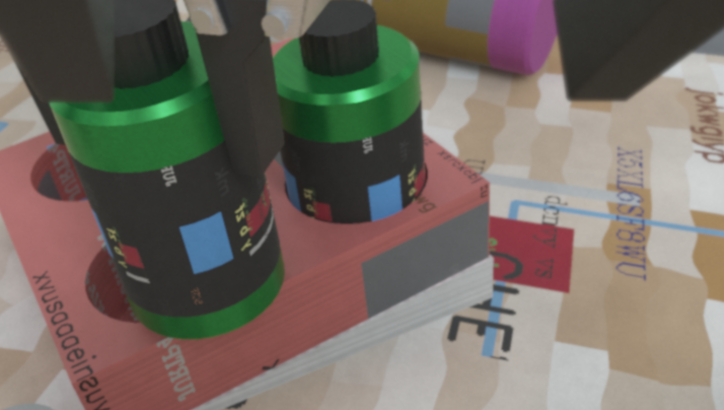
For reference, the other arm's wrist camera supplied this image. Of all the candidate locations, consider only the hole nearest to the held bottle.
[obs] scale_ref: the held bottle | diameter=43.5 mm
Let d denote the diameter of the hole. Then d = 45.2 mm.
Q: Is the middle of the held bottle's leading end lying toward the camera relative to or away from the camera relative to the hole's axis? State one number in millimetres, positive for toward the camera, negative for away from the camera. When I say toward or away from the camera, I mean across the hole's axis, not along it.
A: 16.3

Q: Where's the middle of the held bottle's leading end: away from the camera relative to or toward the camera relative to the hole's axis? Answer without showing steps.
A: Toward
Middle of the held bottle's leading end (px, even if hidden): (208,285)
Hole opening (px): (161,265)
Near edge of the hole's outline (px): (176,316)
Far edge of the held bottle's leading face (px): (193,242)
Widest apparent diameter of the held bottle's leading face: 143 px
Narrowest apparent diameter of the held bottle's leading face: 95 px
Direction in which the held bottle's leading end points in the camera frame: [0.14, 0.75, 0.65]
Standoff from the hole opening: 1.6 mm
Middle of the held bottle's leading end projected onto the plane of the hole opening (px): (209,289)
